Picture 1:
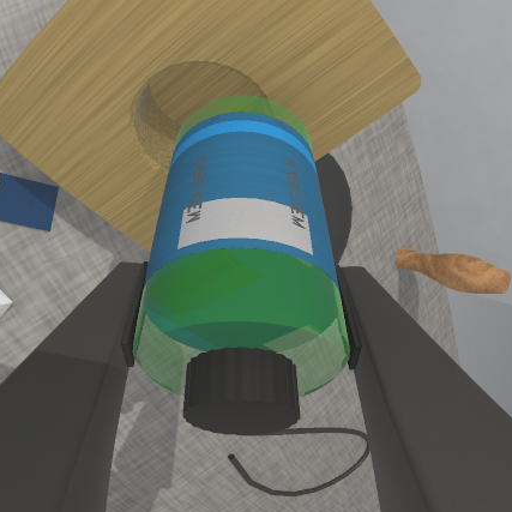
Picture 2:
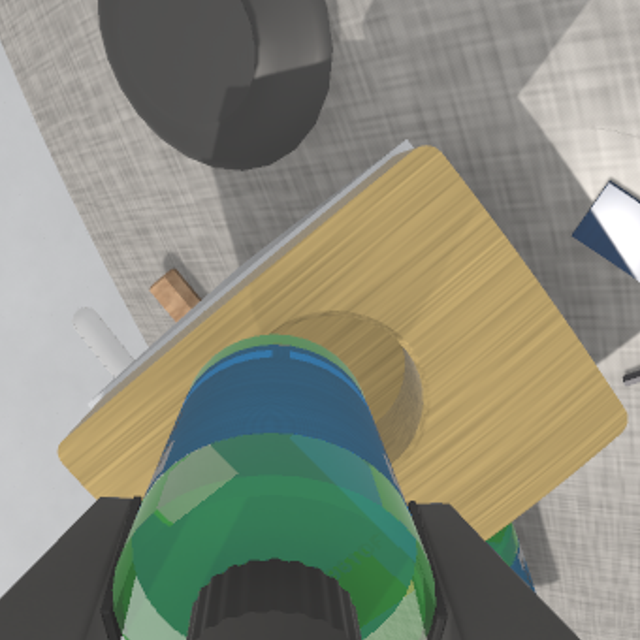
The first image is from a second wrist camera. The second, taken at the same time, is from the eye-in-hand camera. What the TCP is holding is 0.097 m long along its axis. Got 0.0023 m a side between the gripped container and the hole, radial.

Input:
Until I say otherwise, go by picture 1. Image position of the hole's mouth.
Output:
(201, 128)
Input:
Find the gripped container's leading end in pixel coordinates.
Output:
(243, 151)
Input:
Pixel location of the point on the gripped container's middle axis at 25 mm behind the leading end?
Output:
(242, 198)
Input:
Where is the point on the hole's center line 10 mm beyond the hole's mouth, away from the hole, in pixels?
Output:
(199, 143)
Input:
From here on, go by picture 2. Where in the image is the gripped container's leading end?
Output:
(275, 420)
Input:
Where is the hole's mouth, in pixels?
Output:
(333, 407)
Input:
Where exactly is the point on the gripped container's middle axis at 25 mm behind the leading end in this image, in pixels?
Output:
(275, 459)
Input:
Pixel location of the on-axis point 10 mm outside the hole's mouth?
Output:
(334, 419)
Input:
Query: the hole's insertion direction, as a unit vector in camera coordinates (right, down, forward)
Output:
[-0.02, -0.14, 0.99]
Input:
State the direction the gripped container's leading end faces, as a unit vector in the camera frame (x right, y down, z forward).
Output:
[-0.07, -0.14, 0.99]
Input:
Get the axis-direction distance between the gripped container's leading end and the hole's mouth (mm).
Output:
14
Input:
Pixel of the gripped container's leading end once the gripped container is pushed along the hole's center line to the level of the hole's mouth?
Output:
(278, 402)
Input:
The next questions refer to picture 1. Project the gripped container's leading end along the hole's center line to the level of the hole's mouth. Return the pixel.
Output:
(242, 130)
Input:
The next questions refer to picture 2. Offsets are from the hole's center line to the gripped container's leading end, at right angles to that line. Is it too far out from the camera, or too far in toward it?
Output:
Too far in toward the camera, 1 mm.
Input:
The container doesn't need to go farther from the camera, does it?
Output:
Yes, it does.
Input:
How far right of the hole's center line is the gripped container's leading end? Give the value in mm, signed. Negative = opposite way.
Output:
-16
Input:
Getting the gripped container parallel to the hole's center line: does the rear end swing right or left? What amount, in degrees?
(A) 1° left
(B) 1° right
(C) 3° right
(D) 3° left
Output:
D
